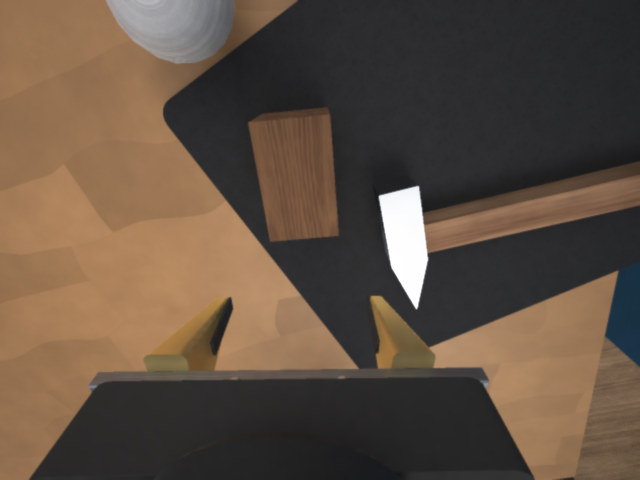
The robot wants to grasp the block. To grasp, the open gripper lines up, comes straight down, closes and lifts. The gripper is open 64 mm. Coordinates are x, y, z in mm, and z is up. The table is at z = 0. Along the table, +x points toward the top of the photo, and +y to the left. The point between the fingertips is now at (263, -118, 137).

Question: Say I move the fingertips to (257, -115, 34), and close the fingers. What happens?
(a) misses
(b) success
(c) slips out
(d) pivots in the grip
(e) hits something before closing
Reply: b

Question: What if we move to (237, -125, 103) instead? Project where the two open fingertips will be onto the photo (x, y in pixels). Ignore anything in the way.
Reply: (261, 301) and (365, 300)

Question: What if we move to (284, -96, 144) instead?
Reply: (168, 274) and (318, 272)

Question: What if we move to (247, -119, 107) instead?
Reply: (249, 292) and (357, 290)

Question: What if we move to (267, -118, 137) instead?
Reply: (231, 296) and (366, 295)
